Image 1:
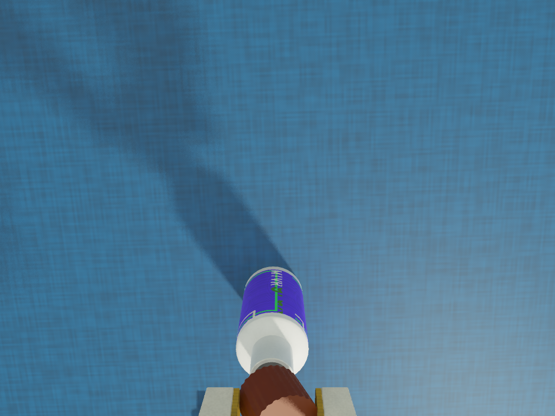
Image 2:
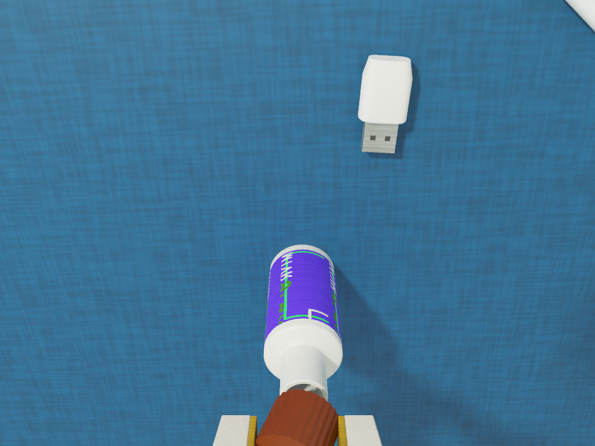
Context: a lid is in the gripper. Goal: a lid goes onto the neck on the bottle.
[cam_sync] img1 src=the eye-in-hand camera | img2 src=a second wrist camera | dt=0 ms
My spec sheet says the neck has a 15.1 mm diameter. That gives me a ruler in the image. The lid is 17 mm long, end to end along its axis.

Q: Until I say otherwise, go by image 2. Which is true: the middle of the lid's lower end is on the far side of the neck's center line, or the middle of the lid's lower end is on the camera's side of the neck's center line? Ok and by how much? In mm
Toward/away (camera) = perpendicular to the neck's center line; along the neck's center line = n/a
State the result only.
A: 0.9 mm to the camera's side
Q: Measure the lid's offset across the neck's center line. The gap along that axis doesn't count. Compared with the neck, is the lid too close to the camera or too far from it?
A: Too close
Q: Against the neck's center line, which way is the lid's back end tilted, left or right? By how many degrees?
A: 19° left
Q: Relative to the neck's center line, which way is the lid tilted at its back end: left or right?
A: Left
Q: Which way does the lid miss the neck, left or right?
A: right
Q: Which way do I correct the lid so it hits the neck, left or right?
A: left
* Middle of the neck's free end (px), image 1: (271, 378)
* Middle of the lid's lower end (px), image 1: (268, 394)
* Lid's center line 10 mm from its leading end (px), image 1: (278, 412)
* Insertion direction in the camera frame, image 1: [0.00, -0.24, 0.97]
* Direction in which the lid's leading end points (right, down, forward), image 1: [-0.33, -0.23, 0.92]
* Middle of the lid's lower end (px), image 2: (306, 415)
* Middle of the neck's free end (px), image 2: (303, 398)
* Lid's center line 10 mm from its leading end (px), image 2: (295, 441)
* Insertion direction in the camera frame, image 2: [0.00, -0.48, 0.88]
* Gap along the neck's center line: 7.8 mm
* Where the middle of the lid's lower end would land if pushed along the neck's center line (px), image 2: (306, 396)
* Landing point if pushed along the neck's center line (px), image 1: (269, 380)
